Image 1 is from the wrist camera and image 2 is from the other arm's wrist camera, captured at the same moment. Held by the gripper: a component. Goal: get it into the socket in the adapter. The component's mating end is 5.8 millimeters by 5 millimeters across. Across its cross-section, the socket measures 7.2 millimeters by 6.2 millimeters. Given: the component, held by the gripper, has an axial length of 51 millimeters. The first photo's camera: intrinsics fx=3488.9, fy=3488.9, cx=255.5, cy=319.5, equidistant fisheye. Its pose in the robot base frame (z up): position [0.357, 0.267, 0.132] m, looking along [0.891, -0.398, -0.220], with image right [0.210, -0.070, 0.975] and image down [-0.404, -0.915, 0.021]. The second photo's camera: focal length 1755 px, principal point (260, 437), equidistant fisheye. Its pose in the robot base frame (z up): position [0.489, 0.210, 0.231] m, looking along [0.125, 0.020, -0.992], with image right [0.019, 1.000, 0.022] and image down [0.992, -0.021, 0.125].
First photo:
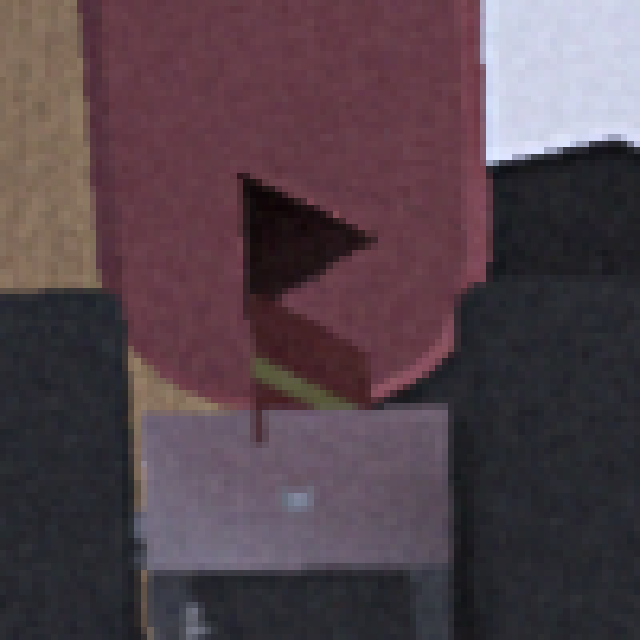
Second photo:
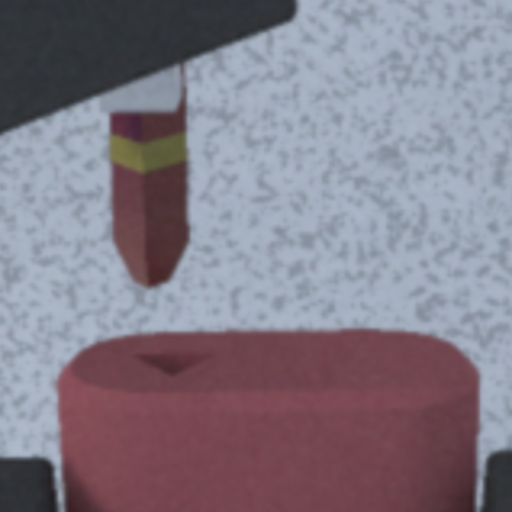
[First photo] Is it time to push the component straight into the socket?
No. Shift the component 1.7 mm toward the viewer. Then slide it straight in.
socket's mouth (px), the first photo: (287, 243)
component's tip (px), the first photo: (290, 329)
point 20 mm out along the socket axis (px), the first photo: (294, 430)
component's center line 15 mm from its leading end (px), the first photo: (295, 478)
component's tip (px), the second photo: (150, 284)
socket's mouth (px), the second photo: (174, 359)
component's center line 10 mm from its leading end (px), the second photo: (146, 153)
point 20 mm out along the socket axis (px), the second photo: (167, 99)
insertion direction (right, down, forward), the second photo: [0.01, 0.94, 0.34]
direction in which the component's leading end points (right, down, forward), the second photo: [0.01, 0.94, 0.34]
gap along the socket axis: 6.0 mm
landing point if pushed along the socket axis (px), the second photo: (153, 359)
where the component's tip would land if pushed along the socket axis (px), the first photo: (288, 276)
